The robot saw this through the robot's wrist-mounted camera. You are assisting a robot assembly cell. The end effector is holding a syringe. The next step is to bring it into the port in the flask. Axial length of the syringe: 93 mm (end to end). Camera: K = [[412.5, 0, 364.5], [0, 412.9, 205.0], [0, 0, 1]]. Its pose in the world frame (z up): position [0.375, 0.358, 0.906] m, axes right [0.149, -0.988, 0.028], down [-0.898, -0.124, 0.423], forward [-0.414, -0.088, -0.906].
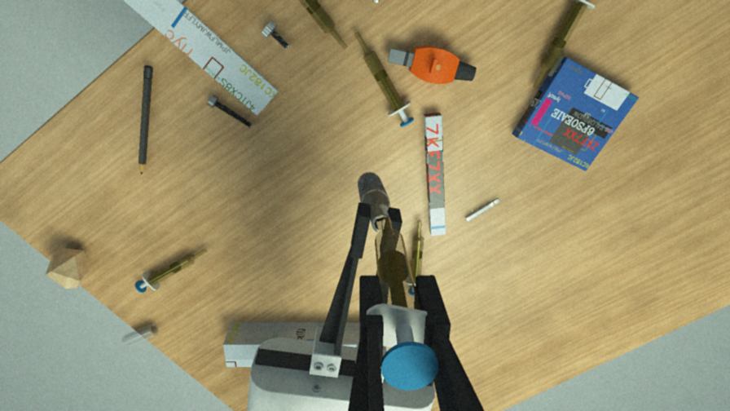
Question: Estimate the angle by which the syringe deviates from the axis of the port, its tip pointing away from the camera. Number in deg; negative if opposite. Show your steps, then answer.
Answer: If it were straight, the syringe would be seen about 18° from end-on
It's seen about 24° from end-on
Its tail end leans 24 - 18 = 6° away from the camera, so its tip points toward the camera
Answer: -6
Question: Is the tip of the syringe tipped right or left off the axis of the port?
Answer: Right
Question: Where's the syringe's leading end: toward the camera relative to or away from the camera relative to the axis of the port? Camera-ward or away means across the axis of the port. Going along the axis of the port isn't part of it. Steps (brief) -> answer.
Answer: Tip at [385, 220], port at [381, 223]
Gap along the axis ≈ 10.2 mm
Pushed straight in, it lands at [383, 214]
Its miss has a component of 7.9 px toward the camera
Scale that way ≈ 1.95 px/mm
Offset = 7.9 / 1.95 = 4.1 mm
Answer: Toward
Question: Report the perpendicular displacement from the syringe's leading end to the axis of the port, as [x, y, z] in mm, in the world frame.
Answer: [-4.6, 0.3, 0.8]
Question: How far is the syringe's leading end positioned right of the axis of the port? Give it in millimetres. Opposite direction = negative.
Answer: 2.3
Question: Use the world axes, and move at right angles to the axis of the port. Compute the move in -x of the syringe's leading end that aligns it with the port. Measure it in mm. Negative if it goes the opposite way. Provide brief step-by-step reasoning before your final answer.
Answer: Move right ≈ -2.3 mm, along [0.43, -0.90, -0.08]
Move away from the camera ≈ 4.1 mm, along [-0.89, -0.44, 0.16]
x: -2.3 × 0.43 + 4.1 × -0.89 = -4.6 mm
Answer: 4.6
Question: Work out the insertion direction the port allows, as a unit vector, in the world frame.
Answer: [-0.17, 0.00, -0.98]
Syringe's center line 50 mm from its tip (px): [395, 278]
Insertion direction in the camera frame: [-0.05, -0.26, 0.96]
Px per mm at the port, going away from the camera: 1.9
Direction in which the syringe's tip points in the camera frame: [-0.02, -0.37, 0.93]
